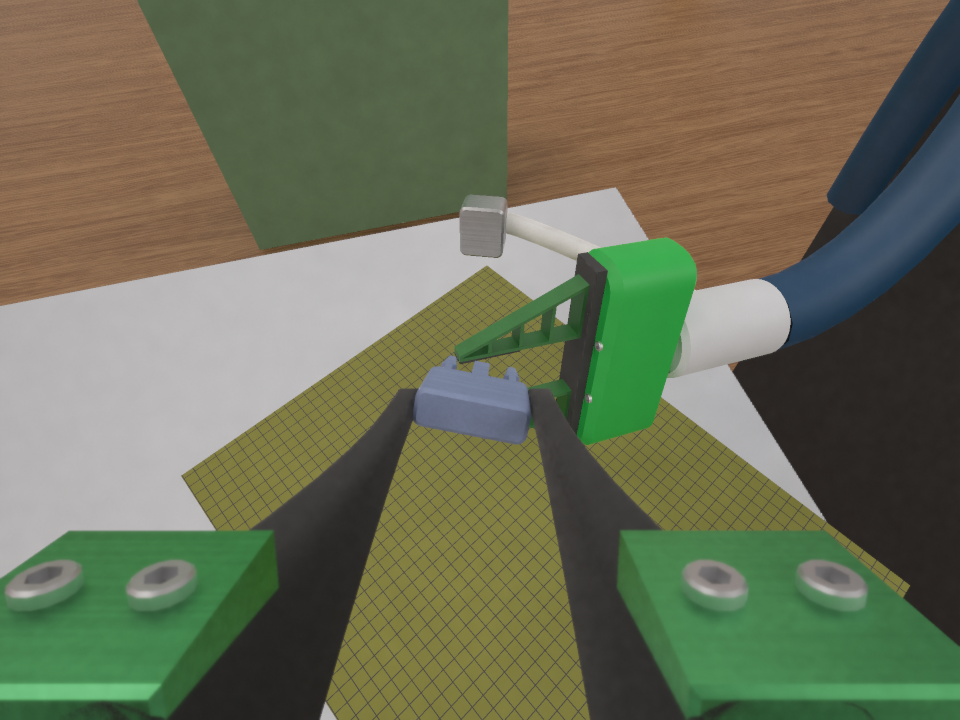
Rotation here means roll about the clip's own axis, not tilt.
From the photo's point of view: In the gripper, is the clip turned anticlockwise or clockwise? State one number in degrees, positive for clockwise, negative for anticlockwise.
10.8
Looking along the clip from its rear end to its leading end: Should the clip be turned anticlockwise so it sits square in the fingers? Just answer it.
yes
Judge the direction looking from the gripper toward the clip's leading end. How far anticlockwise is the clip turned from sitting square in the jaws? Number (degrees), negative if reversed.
-10.8
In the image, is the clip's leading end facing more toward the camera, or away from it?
away
